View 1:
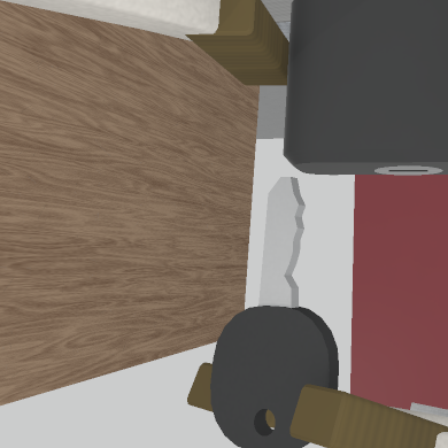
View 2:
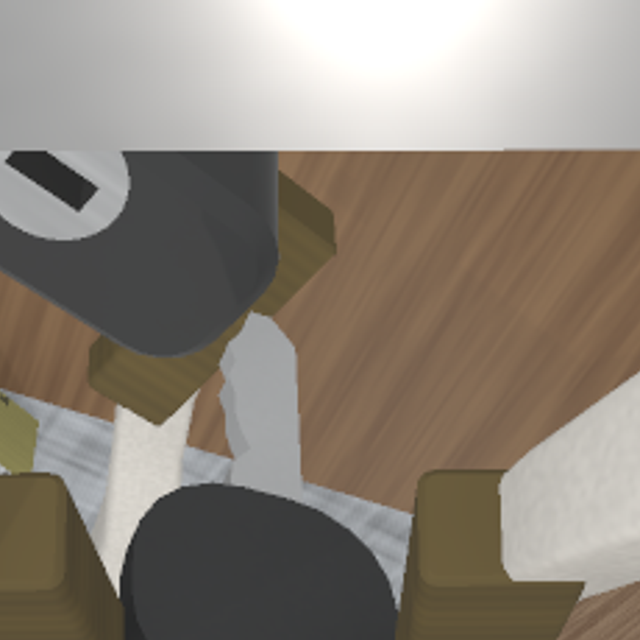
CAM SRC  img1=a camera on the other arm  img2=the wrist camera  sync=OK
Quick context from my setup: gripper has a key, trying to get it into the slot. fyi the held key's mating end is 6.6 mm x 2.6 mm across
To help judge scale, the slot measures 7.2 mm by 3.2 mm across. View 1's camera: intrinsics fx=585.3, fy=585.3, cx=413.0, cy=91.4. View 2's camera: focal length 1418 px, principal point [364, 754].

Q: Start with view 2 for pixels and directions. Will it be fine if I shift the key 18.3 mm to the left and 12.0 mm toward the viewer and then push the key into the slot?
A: Not yet. Turn the key 18° clockwise, as seen from its rear end. Then make that move, and push it straight in.
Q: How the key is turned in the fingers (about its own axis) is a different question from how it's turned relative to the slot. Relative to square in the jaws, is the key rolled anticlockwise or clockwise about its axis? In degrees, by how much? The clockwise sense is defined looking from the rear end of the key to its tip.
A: 24° clockwise
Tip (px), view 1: [289, 177]
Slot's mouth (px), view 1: [408, 170]
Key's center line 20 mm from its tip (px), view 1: [280, 292]
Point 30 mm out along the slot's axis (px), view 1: [408, 346]
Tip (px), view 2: [255, 324]
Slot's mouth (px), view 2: [52, 175]
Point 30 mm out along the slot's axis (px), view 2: [16, 432]
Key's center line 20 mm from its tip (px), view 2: [259, 487]
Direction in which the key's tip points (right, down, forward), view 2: [-0.06, -0.84, 0.53]
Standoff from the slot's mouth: 1.2 mm
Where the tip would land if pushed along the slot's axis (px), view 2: [255, 316]
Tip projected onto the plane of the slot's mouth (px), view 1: [289, 171]
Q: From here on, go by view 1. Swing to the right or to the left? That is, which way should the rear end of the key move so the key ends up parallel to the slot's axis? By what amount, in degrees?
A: 1° right
